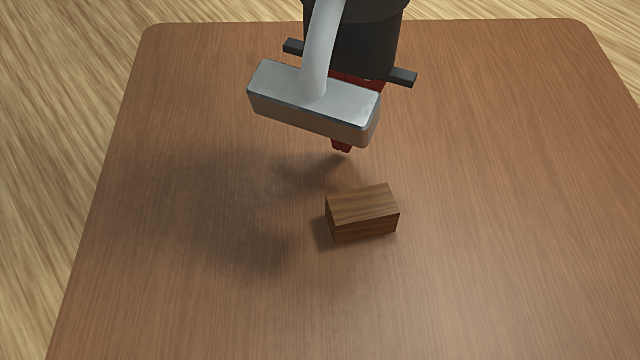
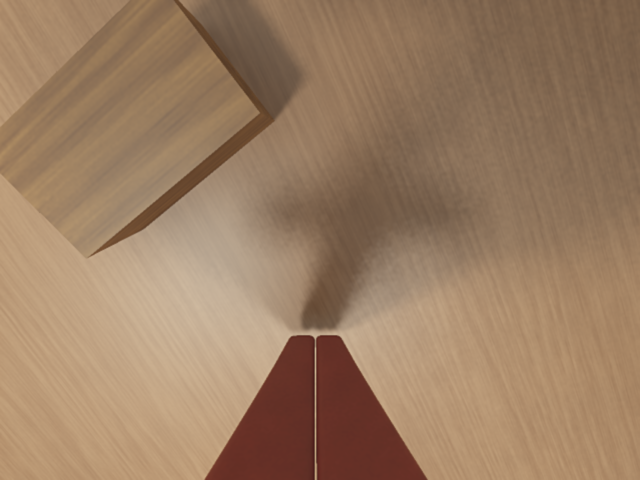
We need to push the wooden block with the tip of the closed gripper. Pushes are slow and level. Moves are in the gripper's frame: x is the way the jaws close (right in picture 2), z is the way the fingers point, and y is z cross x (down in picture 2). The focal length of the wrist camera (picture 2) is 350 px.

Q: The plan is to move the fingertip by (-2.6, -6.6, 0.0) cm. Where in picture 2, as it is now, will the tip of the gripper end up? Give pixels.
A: (188, 65)

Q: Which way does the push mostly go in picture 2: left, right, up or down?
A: up

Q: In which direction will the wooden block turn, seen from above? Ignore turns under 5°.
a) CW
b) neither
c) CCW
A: c
